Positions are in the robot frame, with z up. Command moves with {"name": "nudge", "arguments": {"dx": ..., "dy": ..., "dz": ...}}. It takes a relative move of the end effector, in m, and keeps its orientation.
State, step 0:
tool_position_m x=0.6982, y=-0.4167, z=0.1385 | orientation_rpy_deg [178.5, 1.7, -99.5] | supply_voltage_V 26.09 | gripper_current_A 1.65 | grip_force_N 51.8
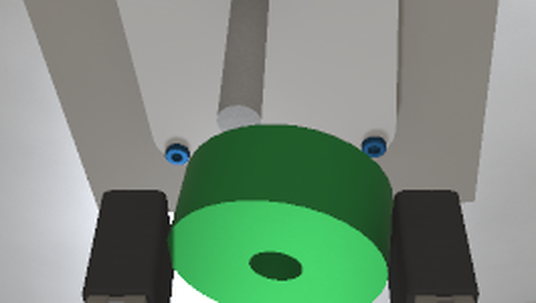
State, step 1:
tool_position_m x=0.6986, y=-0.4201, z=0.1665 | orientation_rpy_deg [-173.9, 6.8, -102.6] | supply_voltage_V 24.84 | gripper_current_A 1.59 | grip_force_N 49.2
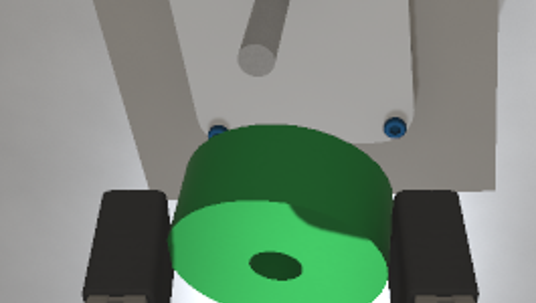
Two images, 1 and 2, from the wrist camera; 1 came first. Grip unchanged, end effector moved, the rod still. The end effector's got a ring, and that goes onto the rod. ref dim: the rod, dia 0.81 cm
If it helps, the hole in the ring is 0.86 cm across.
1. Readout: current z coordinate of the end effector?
0.1665

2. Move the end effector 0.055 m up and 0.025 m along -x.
{"name": "nudge", "arguments": {"dx": -0.0250, "dy": 0.0000, "dz": 0.0550}}
